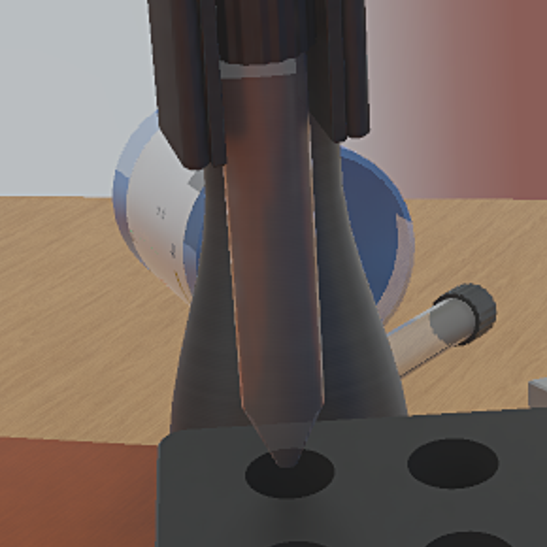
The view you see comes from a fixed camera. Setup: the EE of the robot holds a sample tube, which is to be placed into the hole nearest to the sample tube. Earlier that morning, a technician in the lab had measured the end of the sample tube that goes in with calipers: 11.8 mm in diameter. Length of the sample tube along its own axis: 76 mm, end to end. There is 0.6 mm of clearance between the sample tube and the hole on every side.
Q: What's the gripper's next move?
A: It's lined up and straight, so guide it straight in.
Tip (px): x=286, y=462
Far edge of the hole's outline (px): x=288, y=448
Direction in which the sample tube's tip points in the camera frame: [0.11, 0.83, 0.54]
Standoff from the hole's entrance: 2 mm
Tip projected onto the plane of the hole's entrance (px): x=287, y=472
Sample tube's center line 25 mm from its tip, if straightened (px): x=277, y=313
